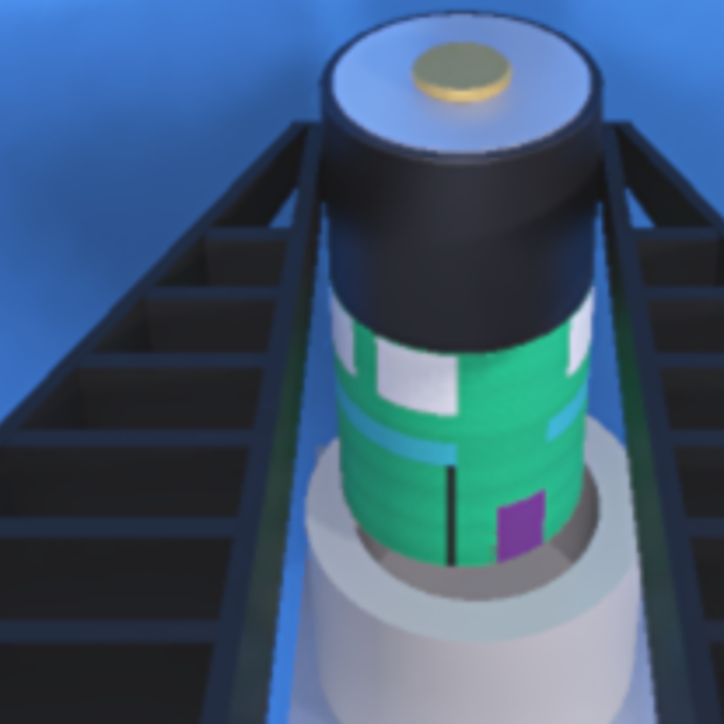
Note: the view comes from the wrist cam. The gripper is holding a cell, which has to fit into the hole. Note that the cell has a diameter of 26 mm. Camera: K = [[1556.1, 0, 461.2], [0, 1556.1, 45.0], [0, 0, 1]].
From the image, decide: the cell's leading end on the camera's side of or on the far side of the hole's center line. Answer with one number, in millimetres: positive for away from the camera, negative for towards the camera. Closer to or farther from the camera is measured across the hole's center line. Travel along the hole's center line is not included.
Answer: 2
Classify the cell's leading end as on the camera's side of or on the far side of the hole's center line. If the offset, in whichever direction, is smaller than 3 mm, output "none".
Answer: none
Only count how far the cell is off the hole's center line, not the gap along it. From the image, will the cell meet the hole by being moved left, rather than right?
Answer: No
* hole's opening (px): (475, 500)
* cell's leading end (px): (461, 473)
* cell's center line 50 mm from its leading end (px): (461, 77)
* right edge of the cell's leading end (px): (582, 473)
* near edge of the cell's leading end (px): (460, 569)
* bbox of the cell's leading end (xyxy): [340, 389, 582, 568]
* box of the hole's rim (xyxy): [351, 412, 599, 600]
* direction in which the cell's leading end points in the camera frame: [0.00, 0.86, 0.51]
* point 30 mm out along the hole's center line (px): (477, 279)
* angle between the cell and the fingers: 90°
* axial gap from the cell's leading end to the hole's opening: 2 mm
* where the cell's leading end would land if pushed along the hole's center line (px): (461, 485)
